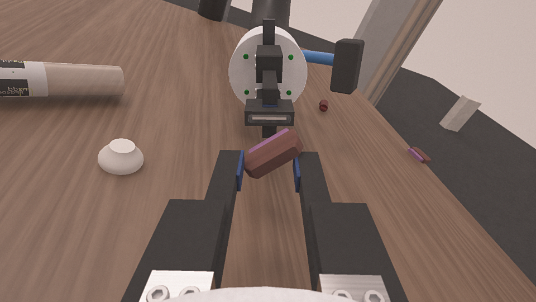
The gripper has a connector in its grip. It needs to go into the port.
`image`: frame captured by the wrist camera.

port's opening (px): (269, 118)
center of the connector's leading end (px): (269, 142)
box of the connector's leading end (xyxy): [249, 128, 289, 155]
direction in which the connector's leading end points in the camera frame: [-0.11, -0.43, 0.90]
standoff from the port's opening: 18.9 mm
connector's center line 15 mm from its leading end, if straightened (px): (269, 155)
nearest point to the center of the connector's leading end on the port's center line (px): (269, 131)
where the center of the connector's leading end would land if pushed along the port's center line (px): (268, 128)
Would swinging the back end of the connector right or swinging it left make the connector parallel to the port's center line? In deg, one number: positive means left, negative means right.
6
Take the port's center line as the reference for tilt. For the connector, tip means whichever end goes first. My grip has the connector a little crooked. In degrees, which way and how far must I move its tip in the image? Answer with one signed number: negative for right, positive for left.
-6°
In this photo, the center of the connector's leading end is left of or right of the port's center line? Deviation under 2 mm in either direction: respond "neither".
neither
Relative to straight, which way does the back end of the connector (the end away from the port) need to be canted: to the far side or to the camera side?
Far side
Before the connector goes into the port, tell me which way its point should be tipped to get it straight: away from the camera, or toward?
Toward
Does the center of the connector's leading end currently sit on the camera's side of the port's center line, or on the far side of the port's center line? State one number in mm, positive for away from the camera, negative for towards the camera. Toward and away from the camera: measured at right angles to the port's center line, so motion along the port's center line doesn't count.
6.7
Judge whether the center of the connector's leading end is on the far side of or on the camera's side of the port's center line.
far side
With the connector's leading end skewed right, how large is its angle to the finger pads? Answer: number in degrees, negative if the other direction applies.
-7
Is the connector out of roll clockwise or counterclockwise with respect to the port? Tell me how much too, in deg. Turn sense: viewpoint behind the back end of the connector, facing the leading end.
31° counterclockwise
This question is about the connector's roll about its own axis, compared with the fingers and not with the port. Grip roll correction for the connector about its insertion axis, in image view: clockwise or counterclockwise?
clockwise
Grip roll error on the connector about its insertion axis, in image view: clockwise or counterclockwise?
counterclockwise
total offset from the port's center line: 6.8 mm
